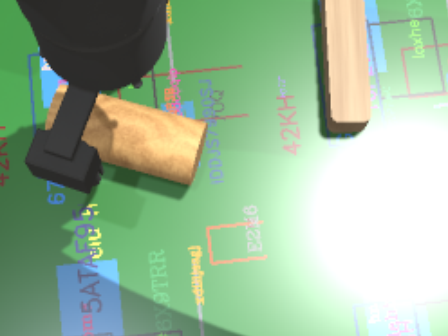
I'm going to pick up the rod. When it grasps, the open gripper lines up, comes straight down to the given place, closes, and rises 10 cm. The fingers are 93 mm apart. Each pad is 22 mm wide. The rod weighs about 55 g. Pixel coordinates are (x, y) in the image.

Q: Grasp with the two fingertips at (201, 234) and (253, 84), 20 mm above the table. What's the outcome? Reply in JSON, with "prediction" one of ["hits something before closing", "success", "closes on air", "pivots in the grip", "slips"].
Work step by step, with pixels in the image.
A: Way in: clear.
Between the pads: nothing. They close 4 mm to the side of it.
Answer: {"prediction": "closes on air"}
